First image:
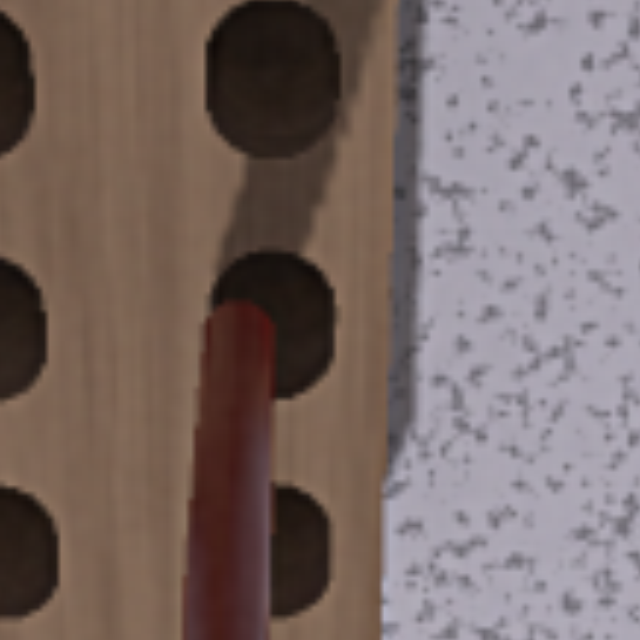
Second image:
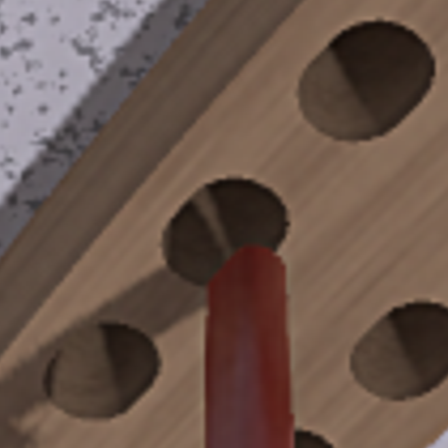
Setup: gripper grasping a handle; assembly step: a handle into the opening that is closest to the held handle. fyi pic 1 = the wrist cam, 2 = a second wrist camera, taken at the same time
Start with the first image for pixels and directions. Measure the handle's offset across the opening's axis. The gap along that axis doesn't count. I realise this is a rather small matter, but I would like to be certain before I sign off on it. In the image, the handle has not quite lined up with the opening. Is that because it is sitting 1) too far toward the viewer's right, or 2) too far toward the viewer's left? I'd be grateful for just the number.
2
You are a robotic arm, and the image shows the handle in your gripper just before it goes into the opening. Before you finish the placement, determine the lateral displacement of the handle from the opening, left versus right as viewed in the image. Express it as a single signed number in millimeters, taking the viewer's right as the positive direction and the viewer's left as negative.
-3.7 mm
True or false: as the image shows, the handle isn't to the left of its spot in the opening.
False
